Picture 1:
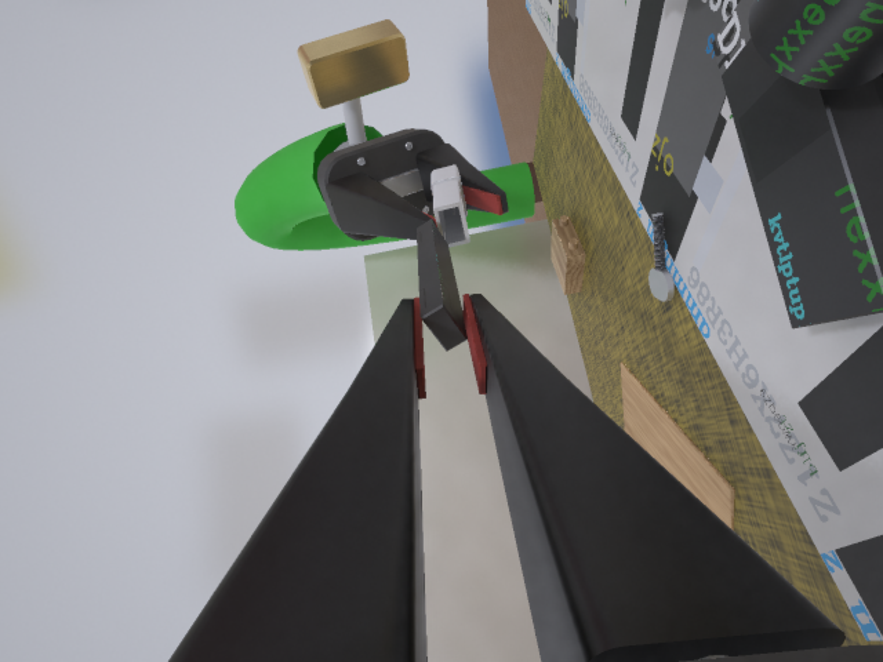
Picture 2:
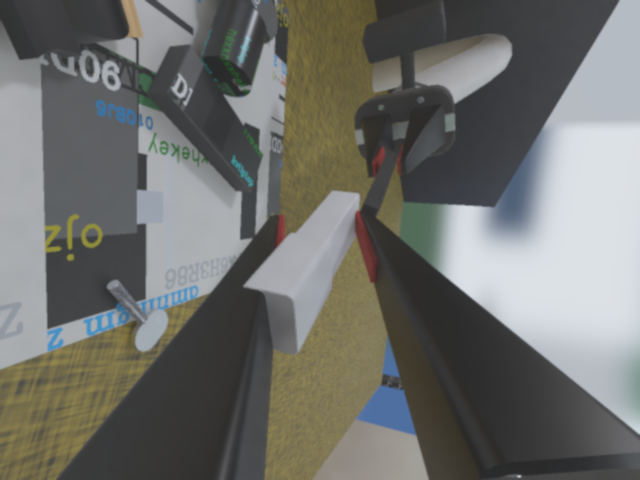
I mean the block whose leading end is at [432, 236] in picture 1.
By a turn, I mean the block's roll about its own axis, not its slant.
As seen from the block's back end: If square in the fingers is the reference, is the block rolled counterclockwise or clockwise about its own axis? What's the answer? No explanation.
Counterclockwise
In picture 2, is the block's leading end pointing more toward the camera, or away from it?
Toward
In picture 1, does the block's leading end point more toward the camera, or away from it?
Away
